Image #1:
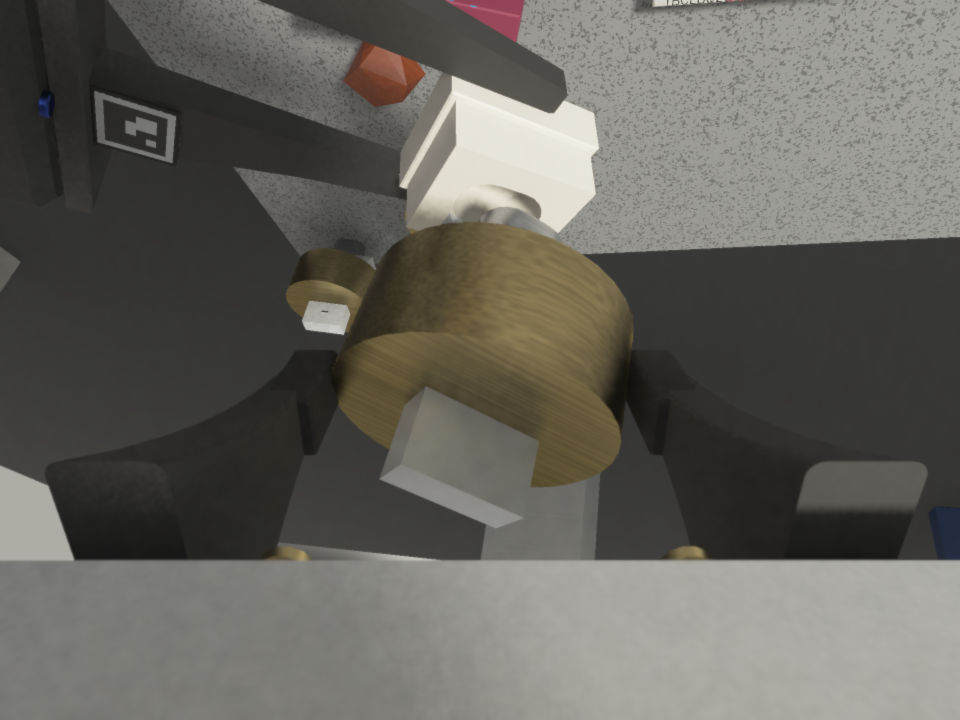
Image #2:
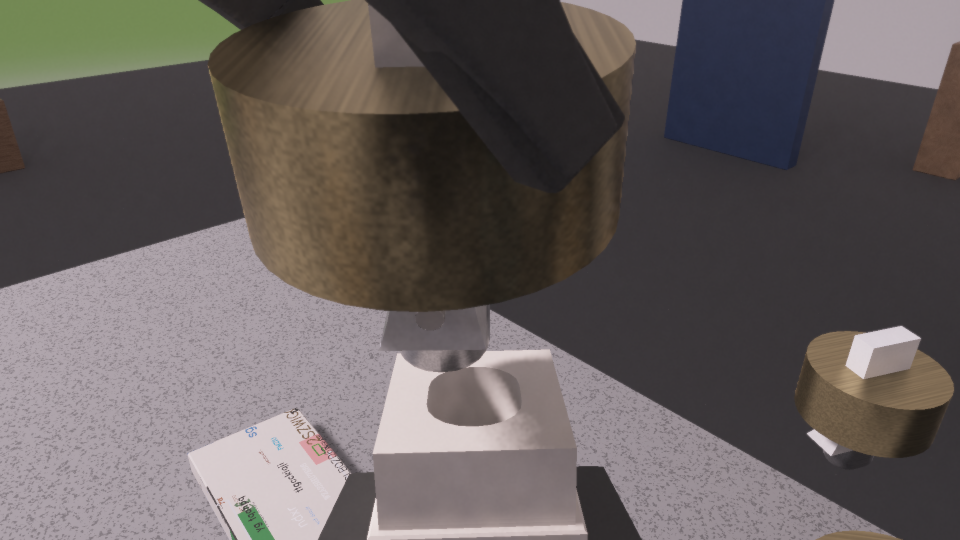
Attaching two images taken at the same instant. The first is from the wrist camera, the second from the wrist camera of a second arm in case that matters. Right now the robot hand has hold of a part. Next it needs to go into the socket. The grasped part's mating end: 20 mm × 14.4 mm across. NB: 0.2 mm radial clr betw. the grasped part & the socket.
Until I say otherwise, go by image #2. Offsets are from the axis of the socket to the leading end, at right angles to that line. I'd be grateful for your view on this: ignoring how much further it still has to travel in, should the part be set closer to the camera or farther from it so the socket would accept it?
closer
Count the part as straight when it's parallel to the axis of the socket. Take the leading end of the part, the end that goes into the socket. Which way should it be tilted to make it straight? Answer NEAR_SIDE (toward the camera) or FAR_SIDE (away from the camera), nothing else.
NEAR_SIDE
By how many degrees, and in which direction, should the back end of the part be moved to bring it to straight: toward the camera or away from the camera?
16.5°, away from the camera
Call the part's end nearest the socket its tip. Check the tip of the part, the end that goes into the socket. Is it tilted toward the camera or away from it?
Away from it
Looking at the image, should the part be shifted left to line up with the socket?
No
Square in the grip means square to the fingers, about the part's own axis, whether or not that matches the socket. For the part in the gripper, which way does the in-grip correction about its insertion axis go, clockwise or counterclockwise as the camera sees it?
counterclockwise
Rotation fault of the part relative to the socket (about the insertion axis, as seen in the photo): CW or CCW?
CW
